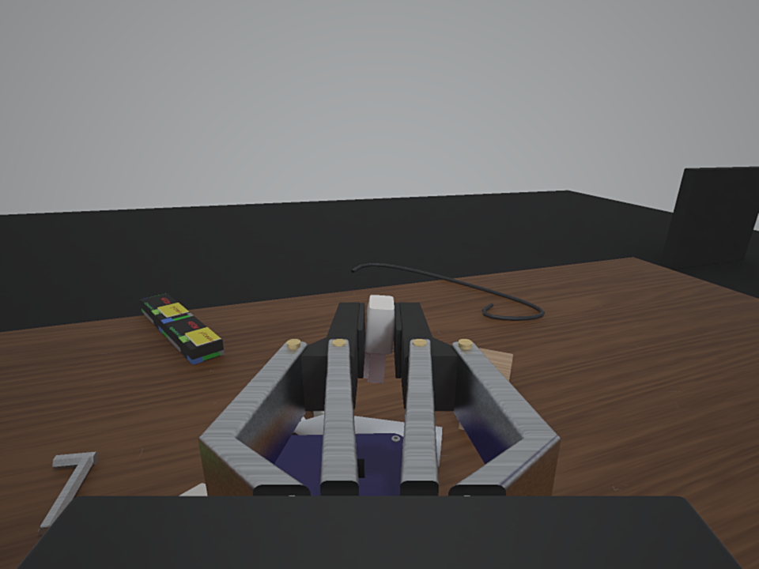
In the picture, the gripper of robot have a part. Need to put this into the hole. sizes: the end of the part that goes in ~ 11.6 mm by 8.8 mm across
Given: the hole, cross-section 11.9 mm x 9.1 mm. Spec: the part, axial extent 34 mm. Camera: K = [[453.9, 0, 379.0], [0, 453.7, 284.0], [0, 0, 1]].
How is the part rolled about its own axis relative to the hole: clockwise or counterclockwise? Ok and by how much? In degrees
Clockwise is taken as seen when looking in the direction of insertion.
clockwise, 4.0 degrees

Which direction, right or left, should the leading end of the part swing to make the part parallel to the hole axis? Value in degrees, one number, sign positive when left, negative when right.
-2.8

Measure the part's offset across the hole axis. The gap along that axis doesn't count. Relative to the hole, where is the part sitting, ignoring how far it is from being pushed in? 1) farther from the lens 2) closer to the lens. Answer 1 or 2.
1

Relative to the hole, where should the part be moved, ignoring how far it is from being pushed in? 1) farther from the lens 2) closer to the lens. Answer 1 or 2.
2

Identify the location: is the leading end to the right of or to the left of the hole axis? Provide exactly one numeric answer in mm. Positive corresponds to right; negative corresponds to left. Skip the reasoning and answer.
7.3

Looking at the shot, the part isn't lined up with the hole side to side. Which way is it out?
Right

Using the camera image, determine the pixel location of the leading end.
(375, 375)

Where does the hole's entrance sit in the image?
(357, 468)

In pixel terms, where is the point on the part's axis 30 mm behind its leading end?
(381, 312)

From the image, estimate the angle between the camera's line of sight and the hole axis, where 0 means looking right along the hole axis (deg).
47.3 degrees

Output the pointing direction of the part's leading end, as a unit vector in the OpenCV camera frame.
[-0.08, 0.94, 0.34]

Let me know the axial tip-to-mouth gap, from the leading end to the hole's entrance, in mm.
44.1 mm

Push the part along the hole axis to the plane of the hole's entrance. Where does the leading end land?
(373, 457)
